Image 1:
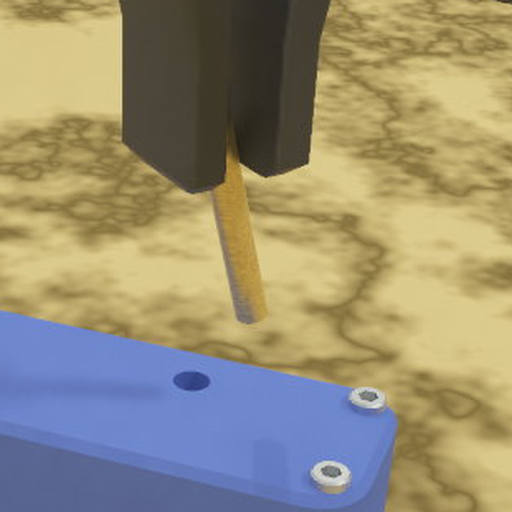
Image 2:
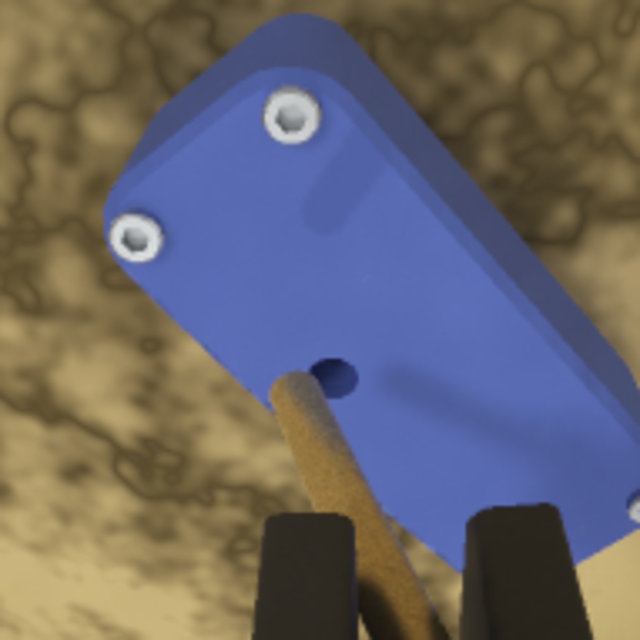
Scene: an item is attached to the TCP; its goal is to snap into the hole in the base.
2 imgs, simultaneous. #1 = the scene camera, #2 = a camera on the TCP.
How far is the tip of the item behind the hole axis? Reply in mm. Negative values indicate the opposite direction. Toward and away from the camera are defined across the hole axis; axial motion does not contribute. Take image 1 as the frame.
-7

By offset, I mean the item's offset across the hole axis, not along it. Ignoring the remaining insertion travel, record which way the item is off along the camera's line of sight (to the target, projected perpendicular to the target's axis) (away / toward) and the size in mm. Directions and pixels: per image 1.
Toward, 7 mm

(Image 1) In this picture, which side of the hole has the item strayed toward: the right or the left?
It has strayed toward the right.

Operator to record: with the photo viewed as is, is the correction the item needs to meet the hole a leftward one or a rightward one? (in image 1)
Leftward

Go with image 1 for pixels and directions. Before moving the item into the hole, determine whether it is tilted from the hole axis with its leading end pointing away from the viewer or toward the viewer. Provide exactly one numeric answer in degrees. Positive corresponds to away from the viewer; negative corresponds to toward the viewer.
12

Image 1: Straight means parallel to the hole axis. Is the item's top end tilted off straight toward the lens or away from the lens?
Toward the lens, 12 degrees.

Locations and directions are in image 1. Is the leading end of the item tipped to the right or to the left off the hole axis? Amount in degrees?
Right, 12 deg
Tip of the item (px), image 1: (251, 313)
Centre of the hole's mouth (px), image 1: (191, 380)
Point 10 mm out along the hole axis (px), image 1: (193, 325)
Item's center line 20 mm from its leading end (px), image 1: (229, 202)
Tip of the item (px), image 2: (294, 392)
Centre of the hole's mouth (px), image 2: (332, 378)
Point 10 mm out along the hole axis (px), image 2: (331, 433)
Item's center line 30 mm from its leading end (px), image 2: (400, 620)
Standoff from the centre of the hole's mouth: 17 mm
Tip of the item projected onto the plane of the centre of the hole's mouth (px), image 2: (302, 300)
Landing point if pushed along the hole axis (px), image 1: (244, 408)

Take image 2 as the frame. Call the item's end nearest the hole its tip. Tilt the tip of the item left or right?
Right

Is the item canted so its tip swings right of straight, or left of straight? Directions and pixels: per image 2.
Left
